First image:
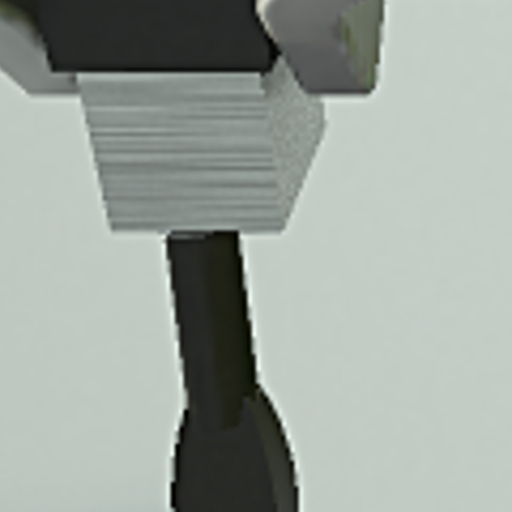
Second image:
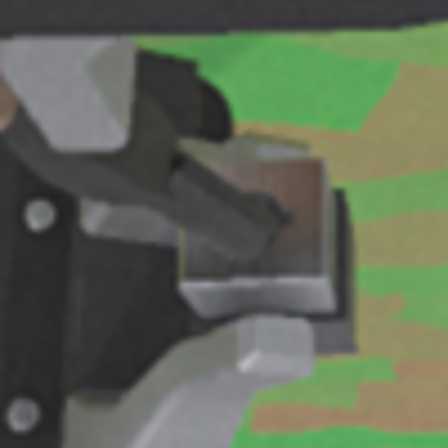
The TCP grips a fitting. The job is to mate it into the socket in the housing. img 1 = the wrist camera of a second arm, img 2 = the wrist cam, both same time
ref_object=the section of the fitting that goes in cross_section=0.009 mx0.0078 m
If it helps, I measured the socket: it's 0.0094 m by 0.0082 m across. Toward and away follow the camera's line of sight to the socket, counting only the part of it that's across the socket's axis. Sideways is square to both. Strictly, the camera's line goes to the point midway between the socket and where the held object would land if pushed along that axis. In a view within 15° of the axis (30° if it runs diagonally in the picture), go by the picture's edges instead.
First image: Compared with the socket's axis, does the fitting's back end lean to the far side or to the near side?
Near side
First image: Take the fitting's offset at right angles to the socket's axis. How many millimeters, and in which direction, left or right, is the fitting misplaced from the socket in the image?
3 mm, left
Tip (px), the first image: [201, 230]
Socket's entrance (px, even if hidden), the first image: [226, 179]
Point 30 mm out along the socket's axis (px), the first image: [260, 384]
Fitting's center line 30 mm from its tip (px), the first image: [235, 489]
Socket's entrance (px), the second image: [253, 219]
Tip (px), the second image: [246, 232]
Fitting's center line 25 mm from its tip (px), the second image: [131, 157]
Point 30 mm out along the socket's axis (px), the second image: [220, 145]
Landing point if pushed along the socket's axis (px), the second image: [253, 246]
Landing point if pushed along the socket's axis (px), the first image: [192, 179]
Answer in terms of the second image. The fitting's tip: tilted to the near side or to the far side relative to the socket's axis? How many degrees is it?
Near side, 16.9°
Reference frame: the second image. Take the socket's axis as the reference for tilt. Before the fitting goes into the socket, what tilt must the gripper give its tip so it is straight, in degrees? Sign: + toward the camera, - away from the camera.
-16.9°
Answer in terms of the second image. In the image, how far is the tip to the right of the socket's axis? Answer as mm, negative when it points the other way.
-2
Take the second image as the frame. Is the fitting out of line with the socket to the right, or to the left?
left
